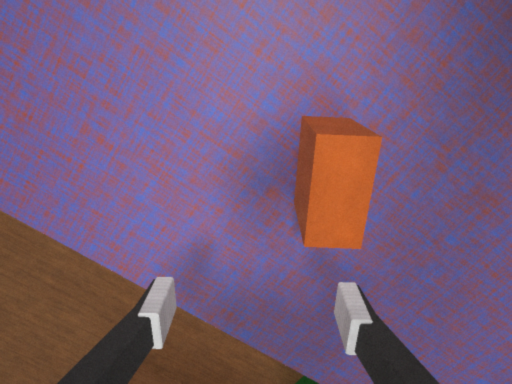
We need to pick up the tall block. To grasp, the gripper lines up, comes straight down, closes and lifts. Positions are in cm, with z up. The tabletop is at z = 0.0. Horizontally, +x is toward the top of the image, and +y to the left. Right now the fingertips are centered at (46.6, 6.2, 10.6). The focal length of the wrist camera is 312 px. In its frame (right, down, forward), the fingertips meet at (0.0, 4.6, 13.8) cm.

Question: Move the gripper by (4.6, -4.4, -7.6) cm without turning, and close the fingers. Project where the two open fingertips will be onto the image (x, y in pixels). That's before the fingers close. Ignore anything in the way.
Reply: (271, 149) and (387, 152)

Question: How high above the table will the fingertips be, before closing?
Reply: 3.0 cm

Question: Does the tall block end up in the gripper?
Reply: Yes.
